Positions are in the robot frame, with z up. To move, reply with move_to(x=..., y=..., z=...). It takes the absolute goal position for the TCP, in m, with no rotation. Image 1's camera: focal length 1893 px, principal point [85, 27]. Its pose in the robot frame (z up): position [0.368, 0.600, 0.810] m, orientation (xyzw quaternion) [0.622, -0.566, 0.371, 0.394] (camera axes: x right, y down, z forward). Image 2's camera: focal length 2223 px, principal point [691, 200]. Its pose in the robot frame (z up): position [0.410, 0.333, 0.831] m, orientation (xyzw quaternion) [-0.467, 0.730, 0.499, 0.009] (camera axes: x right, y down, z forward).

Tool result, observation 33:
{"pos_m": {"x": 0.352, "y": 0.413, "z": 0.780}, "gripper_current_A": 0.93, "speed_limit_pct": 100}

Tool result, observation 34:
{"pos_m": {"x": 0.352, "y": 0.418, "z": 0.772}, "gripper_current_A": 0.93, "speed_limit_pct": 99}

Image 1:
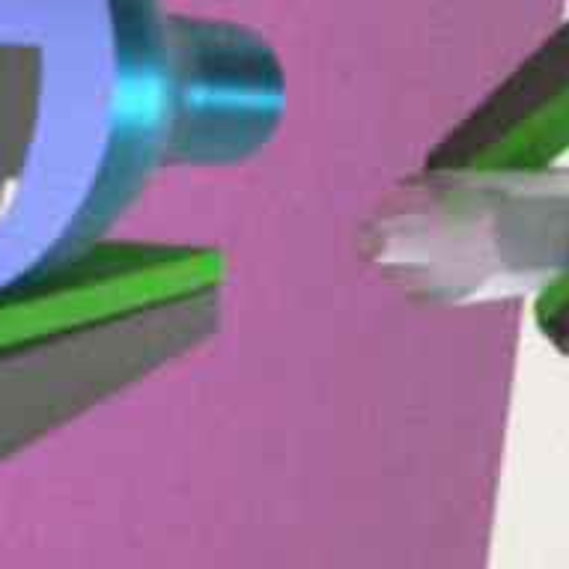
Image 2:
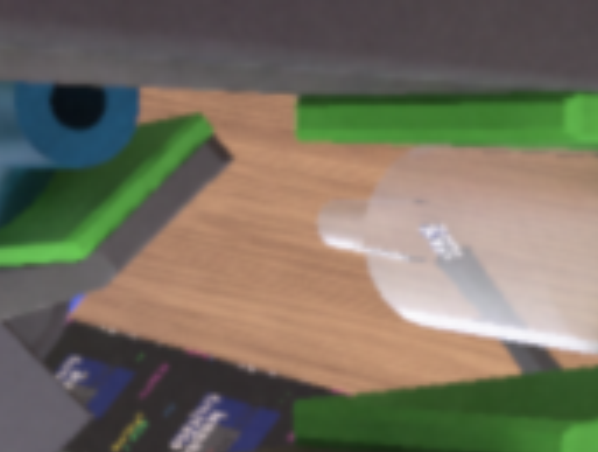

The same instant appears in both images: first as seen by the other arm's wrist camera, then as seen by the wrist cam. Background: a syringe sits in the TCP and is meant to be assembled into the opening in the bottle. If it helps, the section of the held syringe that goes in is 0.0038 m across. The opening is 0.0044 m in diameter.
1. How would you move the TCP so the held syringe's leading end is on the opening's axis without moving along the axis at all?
move_to(x=0.363, y=0.418, z=0.771)
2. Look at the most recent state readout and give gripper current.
0.93 A
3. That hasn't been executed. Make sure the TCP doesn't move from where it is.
move_to(x=0.352, y=0.418, z=0.772)
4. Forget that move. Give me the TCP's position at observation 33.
{"x": 0.352, "y": 0.413, "z": 0.780}
